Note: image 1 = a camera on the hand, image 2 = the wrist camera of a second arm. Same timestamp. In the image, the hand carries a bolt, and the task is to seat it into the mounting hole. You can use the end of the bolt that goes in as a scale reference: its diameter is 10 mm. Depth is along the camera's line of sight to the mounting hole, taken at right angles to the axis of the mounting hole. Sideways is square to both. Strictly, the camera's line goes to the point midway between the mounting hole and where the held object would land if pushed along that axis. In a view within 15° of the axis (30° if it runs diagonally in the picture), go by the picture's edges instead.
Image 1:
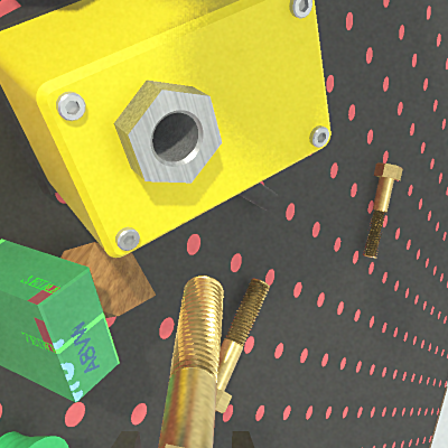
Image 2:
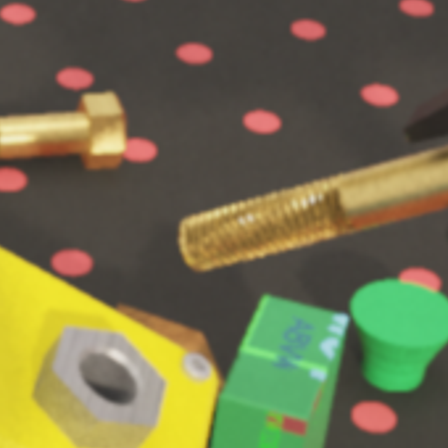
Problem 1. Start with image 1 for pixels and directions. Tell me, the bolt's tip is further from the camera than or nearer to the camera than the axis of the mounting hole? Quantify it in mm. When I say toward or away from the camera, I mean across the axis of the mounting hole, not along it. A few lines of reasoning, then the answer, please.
Image 1: tip at (203, 291), mounting hole at (177, 139)
Image 2: tip at (193, 244), mounting hole at (110, 375)
Let g be the gap along the axis, d the offset away from image 1's camera, and s the offset downward in image 1
s ≈ 22.0 mm
In image 1 it looks 25.8 mm out along the axis: 0.55 g + 0.83 d - 0.13 s = 25.8
In image 2 it looks 27.4 mm out along the axis: 0.78 g + 0.48 d + 0.39 s = 27.4
Solving: g = 4.9 mm, d = 31.3 mm
Answer: further, 31.3 mm

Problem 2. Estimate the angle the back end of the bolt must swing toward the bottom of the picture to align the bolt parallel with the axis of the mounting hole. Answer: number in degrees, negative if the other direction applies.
-25

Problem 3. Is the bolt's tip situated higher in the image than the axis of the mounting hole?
no

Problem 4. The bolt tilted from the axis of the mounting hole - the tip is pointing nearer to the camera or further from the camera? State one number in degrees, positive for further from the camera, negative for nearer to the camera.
+22
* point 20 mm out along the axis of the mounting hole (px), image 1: (225, 173)
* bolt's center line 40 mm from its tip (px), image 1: (189, 416)
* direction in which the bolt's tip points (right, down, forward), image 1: [0.00, -0.54, 0.84]
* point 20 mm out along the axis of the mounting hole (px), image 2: (171, 297)
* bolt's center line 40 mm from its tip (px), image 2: (398, 190)
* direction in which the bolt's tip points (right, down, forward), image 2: [-0.81, 0.21, 0.55]
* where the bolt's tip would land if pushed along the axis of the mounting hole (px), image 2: (180, 261)
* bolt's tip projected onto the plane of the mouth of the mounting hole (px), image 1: (194, 282)
